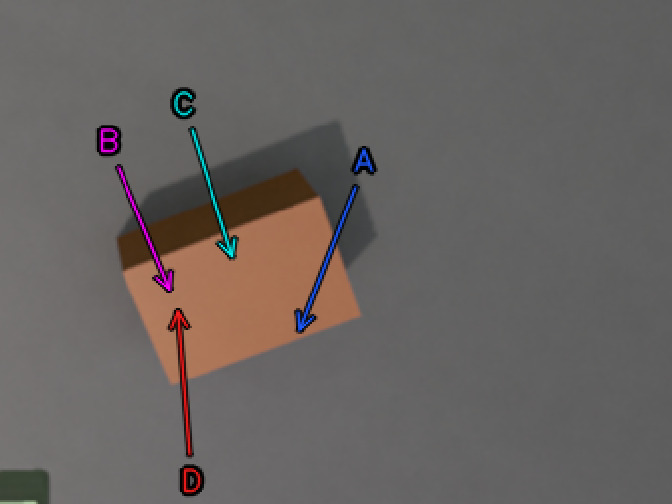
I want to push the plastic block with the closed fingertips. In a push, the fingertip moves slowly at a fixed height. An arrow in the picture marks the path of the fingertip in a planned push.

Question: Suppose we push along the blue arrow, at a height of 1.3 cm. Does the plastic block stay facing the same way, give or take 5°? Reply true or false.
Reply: false
